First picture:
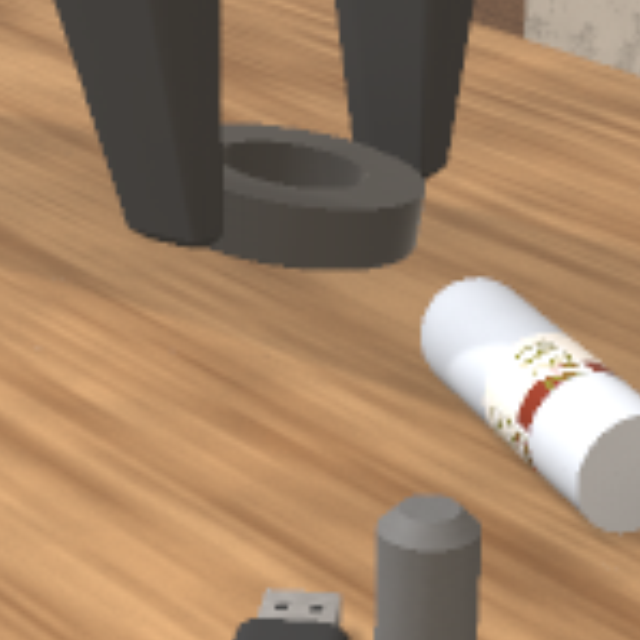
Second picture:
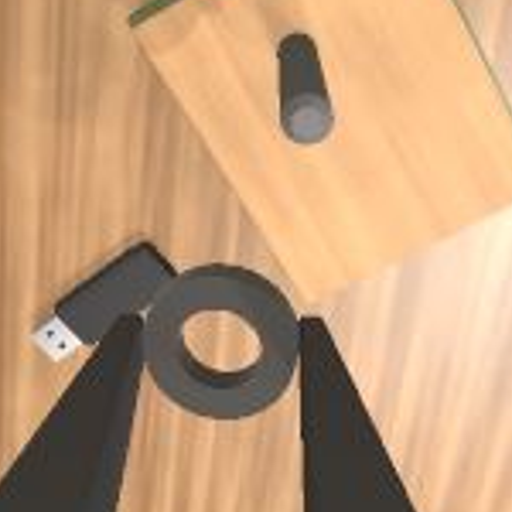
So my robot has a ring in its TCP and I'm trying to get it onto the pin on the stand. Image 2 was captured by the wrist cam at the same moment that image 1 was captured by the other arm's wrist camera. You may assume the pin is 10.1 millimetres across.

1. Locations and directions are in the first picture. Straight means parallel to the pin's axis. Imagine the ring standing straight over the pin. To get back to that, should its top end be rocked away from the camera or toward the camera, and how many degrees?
Toward the camera, 2 degrees.
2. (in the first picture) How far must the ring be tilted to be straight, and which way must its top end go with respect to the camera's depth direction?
2 degrees, top end toward the camera
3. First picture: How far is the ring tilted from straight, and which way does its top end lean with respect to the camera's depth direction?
2 degrees, top end away from the camera
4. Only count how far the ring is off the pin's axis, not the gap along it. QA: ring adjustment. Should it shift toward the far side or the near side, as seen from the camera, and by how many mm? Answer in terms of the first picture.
Near side, 36 mm
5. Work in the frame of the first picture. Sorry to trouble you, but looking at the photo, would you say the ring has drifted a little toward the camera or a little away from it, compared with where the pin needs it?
away
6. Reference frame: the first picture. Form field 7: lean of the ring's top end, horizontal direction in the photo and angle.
Right, 8°
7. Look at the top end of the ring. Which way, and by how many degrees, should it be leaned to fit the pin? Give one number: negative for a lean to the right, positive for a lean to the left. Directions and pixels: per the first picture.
+8°
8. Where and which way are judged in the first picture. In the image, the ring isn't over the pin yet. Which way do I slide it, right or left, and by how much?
Right, 15 mm
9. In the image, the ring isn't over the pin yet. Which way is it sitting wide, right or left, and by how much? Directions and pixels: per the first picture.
Left, 15 mm
